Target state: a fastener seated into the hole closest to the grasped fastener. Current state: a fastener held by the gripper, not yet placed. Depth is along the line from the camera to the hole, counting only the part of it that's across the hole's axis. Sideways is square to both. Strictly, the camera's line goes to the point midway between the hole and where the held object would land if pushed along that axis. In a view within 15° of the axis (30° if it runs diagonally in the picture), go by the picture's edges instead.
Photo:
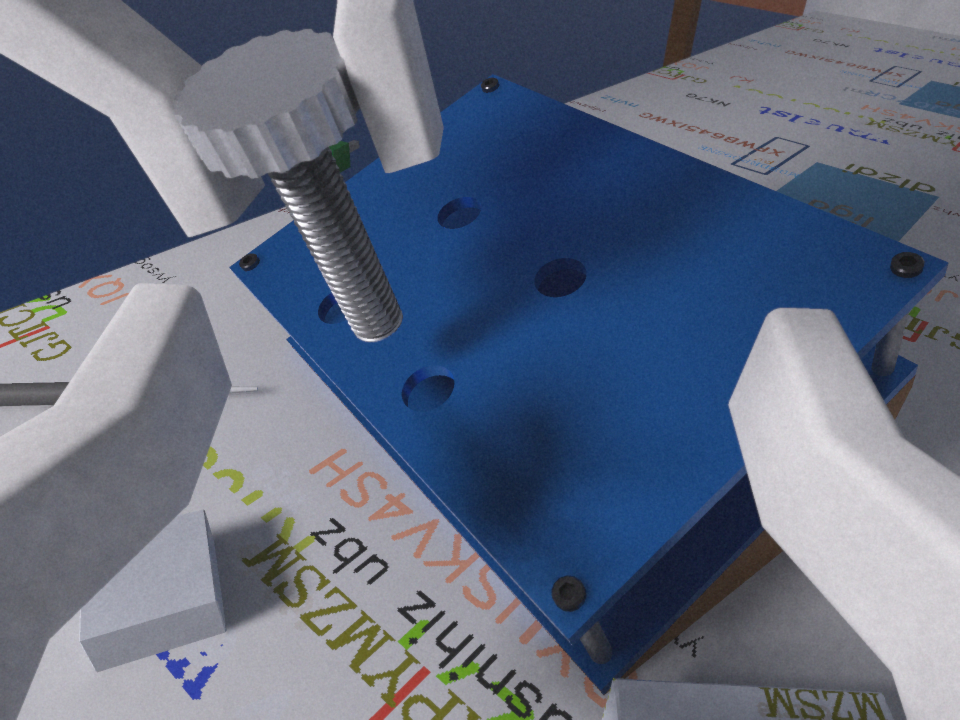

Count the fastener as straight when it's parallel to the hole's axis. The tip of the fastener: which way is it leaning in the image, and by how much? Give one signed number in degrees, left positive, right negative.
4.1°

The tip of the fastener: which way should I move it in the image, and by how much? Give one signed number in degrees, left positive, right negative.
-4.1°

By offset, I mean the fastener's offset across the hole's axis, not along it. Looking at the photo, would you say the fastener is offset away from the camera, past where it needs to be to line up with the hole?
Yes

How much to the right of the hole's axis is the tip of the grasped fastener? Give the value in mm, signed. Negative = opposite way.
-1.9

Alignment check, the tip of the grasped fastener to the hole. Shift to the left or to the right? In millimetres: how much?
right, 1.9 mm
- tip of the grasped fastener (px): [378, 322]
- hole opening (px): [427, 388]
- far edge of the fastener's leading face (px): [369, 307]
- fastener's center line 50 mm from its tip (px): [284, 131]
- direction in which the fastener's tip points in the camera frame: [0.21, 0.61, 0.76]
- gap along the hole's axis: 18.5 mm
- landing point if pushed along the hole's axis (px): [408, 371]
